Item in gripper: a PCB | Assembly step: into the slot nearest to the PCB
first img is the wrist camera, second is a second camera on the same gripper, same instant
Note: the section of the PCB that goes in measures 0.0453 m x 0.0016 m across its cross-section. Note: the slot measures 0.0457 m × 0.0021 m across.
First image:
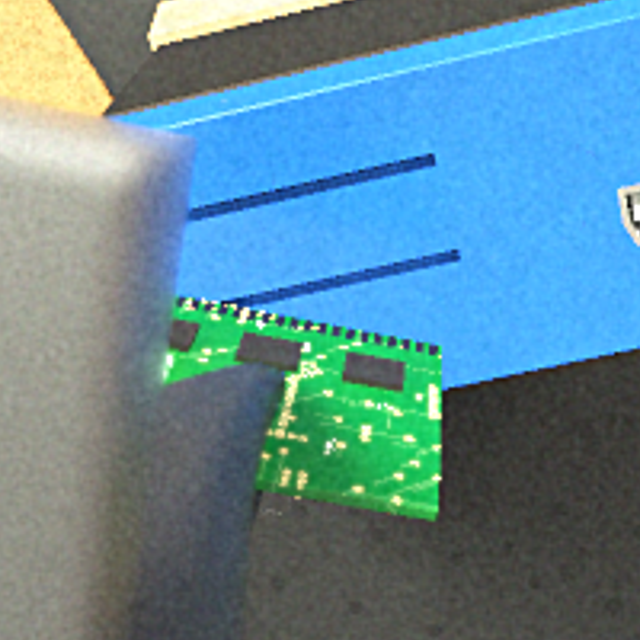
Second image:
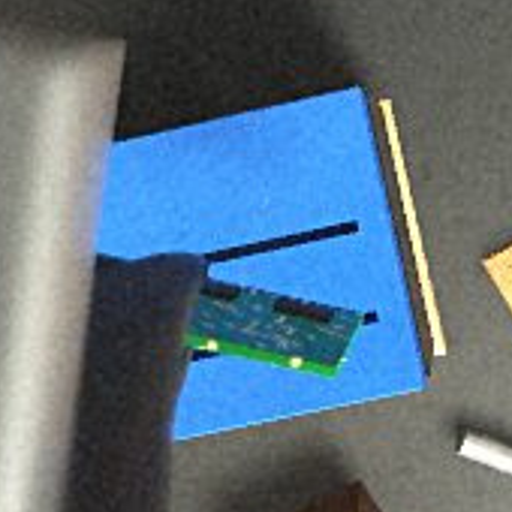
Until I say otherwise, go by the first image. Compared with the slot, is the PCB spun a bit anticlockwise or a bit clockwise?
clockwise
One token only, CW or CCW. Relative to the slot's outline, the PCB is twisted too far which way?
CW
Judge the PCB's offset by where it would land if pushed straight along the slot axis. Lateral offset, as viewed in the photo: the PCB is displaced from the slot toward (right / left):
Left
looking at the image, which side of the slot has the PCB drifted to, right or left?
left
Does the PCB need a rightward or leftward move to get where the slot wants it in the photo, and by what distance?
Rightward, 3.7 mm
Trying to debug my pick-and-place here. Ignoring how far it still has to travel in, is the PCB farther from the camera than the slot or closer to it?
Closer
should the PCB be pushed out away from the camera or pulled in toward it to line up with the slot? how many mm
pushed out away from the camera, 2.8 mm
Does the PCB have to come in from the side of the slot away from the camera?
No
